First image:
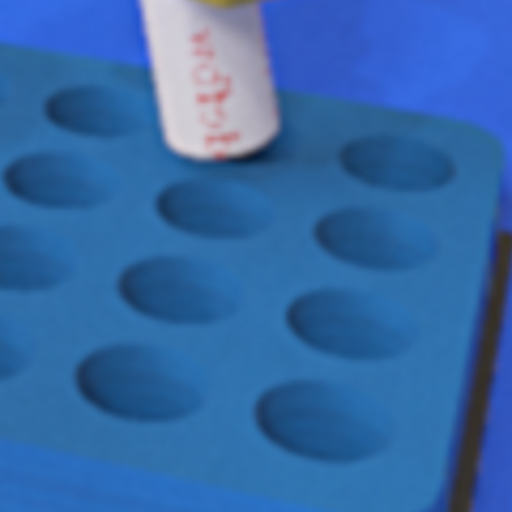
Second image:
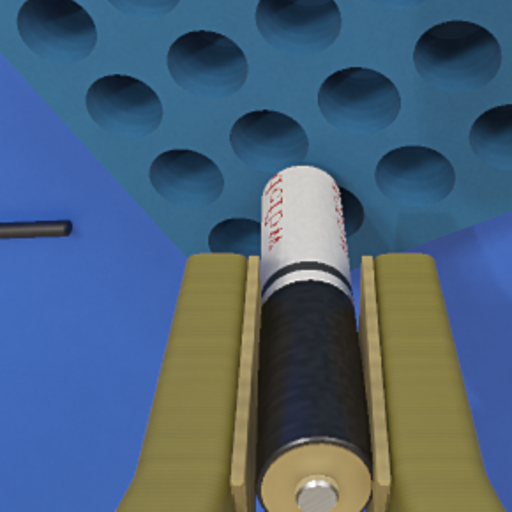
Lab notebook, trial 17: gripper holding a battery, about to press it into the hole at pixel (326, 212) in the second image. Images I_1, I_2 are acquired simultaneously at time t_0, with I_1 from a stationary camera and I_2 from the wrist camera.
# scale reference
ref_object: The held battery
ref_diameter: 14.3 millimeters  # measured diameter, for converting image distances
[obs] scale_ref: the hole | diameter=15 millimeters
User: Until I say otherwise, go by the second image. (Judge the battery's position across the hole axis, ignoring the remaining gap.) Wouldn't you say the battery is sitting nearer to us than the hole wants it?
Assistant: Yes

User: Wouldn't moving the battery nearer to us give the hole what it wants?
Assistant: No

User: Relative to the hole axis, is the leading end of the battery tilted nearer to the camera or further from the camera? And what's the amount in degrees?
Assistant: 9° further

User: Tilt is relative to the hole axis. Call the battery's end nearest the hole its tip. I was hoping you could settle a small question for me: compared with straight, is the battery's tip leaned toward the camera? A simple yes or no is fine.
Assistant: No

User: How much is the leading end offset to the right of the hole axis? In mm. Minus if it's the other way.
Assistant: -5.0

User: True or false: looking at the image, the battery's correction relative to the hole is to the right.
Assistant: True
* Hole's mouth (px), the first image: [245, 136]
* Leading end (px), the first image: [222, 131]
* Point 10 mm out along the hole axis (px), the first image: [250, 68]
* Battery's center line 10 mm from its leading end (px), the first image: [210, 60]
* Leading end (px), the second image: [301, 198]
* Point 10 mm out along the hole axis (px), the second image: [321, 256]
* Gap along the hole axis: 5.5 mm
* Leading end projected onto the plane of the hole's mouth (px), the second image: [304, 175]
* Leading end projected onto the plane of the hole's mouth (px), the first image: [219, 169]
